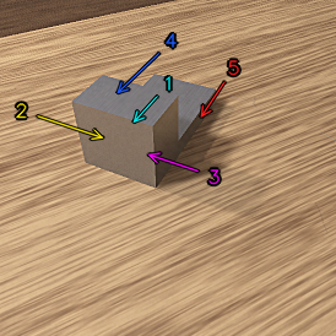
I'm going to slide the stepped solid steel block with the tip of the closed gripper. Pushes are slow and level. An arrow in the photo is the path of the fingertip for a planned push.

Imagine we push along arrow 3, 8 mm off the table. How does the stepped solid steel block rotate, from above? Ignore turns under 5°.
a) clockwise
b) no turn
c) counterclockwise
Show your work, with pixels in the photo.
The push goes from (198, 171) to (149, 154).
In the photo, it goes mostly left.
The center of mass is at (143, 122). Projected to the push's height, it's at (144, 133).
The push's line passes below the center of mass.
Pushing left, below the center of mass, turns it clockwise.
Answer: a
